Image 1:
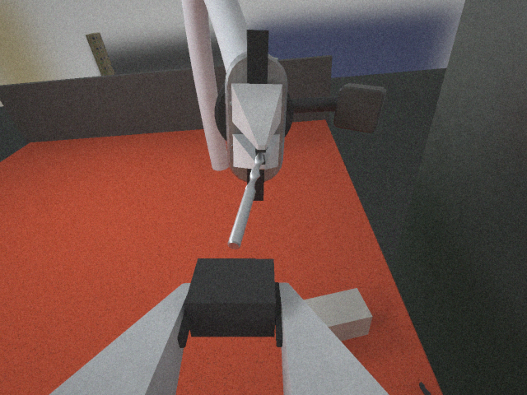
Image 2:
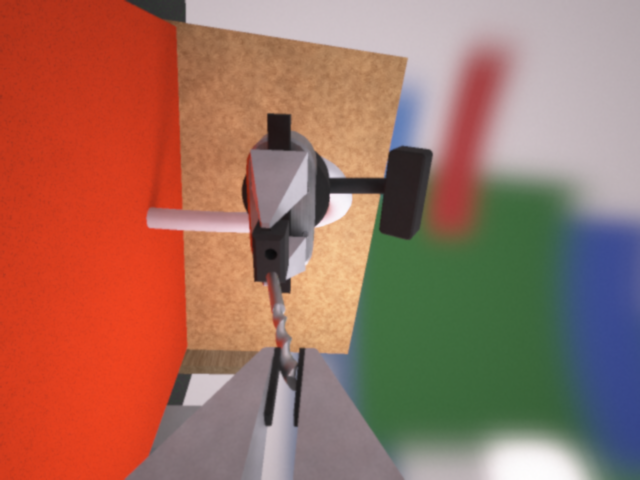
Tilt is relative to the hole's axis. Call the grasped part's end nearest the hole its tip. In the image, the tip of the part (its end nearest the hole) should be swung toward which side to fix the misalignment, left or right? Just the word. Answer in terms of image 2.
right

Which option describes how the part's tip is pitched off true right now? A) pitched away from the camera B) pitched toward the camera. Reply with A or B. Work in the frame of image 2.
A

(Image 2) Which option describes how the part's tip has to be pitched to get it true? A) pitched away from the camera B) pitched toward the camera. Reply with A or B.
B

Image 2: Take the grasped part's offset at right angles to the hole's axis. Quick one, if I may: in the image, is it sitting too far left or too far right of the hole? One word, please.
right

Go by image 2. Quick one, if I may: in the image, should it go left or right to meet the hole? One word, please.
left

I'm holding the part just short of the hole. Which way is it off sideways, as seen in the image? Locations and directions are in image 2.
Right.

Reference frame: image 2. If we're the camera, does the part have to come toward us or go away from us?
toward us
